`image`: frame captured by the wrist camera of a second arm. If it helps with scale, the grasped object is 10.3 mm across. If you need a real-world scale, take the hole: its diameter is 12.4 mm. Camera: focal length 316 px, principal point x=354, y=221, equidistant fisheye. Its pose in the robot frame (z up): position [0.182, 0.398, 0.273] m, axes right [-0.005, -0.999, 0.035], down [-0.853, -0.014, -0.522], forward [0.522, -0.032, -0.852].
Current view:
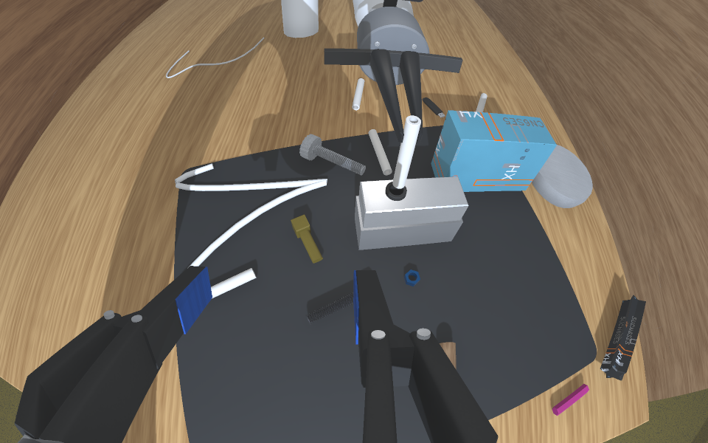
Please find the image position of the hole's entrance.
x=396, y=189
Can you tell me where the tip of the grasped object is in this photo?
x=398, y=183
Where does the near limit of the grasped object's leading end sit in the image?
x=397, y=188
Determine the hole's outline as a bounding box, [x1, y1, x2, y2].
[389, 183, 403, 195]
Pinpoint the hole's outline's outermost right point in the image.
x=403, y=191
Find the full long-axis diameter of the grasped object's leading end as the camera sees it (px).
13 px
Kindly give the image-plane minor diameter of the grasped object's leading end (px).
10 px
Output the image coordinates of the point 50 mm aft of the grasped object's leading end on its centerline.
x=409, y=139
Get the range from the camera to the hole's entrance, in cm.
26.4 cm
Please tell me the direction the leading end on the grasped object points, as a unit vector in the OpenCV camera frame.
[-0.04, 0.52, 0.85]
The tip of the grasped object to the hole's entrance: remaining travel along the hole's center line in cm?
0.75 cm
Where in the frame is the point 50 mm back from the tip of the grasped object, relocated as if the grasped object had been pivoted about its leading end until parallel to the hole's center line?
x=409, y=139
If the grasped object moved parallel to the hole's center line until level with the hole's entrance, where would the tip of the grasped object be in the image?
x=397, y=189
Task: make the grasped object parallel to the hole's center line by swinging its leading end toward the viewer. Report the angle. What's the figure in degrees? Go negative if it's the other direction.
0
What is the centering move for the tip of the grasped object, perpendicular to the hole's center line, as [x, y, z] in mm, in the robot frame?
[-0.1, 0.9, 0.0]
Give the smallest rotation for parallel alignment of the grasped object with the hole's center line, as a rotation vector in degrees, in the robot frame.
[0, 0, 0]
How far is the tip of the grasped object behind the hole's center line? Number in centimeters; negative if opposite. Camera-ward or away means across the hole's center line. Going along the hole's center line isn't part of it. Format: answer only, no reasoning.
+0.03
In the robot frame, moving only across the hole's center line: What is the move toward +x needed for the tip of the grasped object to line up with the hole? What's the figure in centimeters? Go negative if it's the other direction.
-0.01
